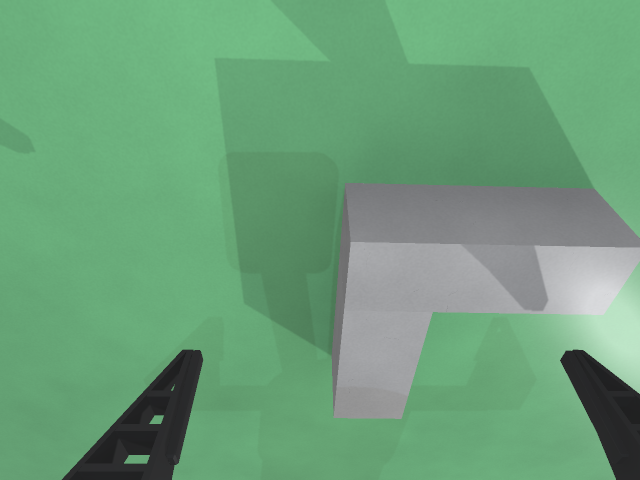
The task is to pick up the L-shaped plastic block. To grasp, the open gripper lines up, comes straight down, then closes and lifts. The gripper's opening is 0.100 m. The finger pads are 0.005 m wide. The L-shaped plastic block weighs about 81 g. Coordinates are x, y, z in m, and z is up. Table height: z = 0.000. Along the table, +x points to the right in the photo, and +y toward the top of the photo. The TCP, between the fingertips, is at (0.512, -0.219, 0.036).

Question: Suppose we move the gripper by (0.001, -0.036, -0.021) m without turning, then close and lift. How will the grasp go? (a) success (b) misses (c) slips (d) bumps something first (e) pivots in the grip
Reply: a
